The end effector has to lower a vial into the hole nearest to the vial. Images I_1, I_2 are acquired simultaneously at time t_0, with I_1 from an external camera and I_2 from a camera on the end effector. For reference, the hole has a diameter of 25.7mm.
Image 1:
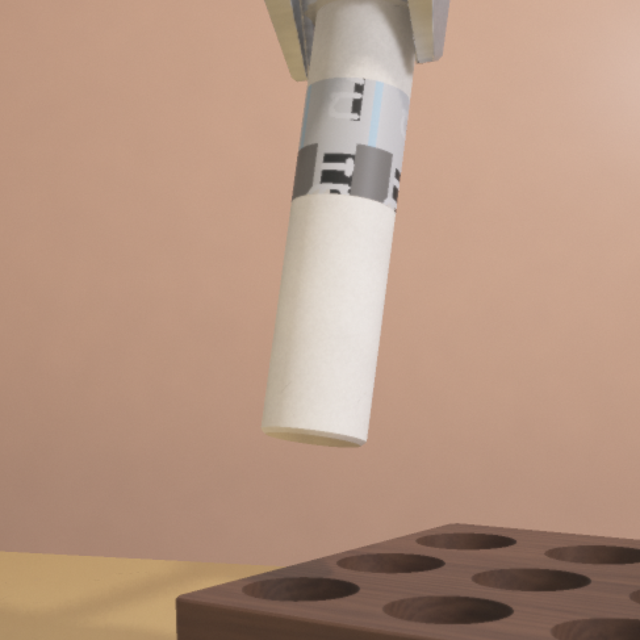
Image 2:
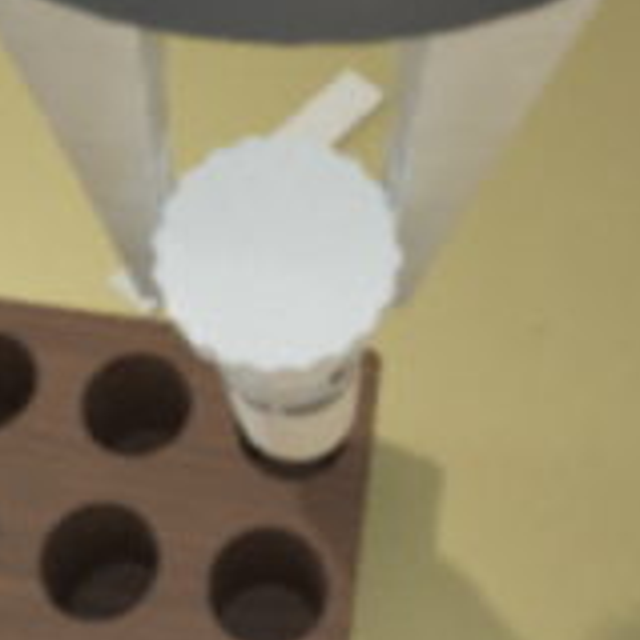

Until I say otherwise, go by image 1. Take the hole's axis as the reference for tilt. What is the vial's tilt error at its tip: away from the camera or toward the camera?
The tip is off by 11° toward the camera.
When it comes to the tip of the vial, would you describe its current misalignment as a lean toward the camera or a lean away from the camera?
Toward
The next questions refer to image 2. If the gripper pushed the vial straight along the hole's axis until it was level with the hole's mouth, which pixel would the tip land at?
(293, 458)
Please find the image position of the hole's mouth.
(292, 426)
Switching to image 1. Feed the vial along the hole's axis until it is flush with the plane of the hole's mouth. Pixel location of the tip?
(315, 582)
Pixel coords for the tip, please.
(312, 440)
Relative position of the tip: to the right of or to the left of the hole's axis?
Right
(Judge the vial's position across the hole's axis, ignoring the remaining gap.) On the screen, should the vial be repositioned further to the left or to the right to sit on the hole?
It should be repositioned further to the left.
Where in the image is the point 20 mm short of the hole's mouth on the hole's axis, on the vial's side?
(298, 497)
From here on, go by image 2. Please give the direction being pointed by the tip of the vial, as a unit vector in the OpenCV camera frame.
[0.03, 0.34, 0.94]
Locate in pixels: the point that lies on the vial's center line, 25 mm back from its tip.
(293, 377)
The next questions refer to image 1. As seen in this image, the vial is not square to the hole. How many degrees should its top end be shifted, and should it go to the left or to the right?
9 degrees, to the left
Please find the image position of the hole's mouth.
(300, 588)
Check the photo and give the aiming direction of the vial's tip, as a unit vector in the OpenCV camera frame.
[-0.14, 0.99, -0.10]
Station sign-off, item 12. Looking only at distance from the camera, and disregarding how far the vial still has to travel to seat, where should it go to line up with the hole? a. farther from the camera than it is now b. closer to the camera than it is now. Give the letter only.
b
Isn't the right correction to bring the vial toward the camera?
Yes
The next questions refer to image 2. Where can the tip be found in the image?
(296, 400)
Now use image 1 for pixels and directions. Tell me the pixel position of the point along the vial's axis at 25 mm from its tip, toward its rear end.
(327, 328)
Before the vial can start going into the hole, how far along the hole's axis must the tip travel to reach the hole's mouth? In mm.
31.7 mm
